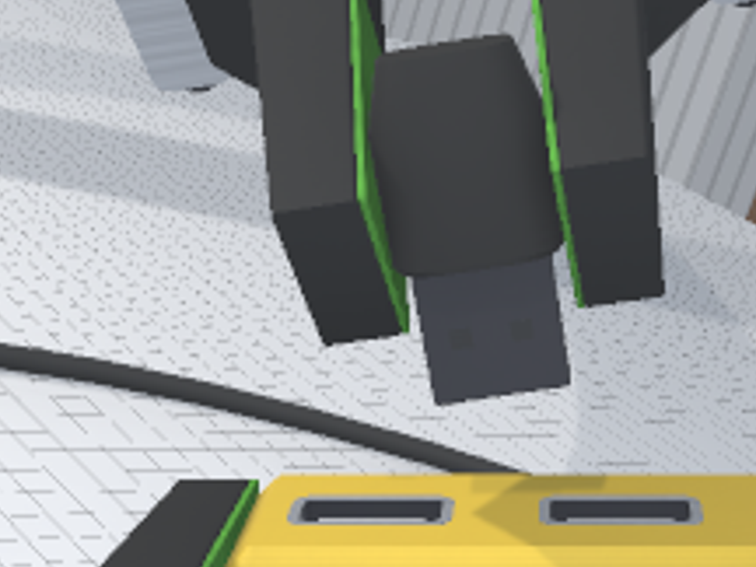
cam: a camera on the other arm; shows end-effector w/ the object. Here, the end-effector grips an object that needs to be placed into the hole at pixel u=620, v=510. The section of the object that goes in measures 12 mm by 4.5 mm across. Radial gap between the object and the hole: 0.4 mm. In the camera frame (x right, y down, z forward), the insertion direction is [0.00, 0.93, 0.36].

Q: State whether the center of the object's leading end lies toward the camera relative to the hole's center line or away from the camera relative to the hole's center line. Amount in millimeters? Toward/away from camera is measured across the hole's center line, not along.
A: 0.1 mm toward
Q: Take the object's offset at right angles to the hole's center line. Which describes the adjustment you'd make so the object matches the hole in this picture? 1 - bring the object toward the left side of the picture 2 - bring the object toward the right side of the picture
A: 2
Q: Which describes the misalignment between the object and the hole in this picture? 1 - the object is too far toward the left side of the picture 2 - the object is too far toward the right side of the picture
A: 1
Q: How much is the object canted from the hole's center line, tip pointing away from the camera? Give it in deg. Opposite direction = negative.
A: +0.9
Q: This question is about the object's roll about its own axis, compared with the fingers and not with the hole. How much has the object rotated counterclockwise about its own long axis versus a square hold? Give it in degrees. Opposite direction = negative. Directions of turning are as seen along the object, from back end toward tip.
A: 0.0
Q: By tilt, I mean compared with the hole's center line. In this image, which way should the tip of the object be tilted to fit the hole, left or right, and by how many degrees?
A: Left, 8.7 degrees
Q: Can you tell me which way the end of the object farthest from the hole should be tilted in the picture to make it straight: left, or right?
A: Right
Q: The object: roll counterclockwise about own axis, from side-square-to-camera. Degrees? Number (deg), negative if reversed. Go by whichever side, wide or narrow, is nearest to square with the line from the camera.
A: -4.7
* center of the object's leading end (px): (503, 388)
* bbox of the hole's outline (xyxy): [549, 500, 692, 521]
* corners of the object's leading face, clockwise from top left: (437, 390), (570, 371), (570, 387), (434, 406)
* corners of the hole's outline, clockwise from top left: (550, 500), (688, 500), (692, 521), (549, 521)
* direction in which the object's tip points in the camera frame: [0.15, 0.92, 0.37]
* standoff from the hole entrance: 11.5 mm
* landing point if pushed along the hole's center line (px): (504, 511)
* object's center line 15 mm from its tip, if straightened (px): (501, 219)
